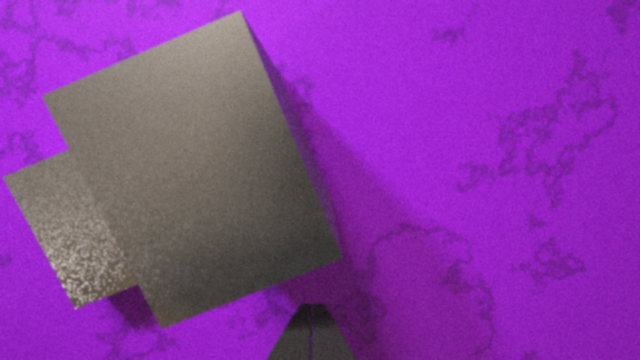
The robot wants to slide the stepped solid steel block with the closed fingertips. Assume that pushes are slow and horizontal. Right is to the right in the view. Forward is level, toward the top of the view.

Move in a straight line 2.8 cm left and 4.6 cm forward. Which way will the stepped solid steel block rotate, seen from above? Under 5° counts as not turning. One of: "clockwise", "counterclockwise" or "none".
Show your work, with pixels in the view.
The push goes from [312, 324] to [215, 180].
In the view, it goes mostly up.
The center of mass is at [203, 178]. Projected to the push's height, it's at [193, 182].
The push's line passes right of the center of mass.
Pushing up, right of the center of mass, turns it counterclockwise.
Answer: counterclockwise
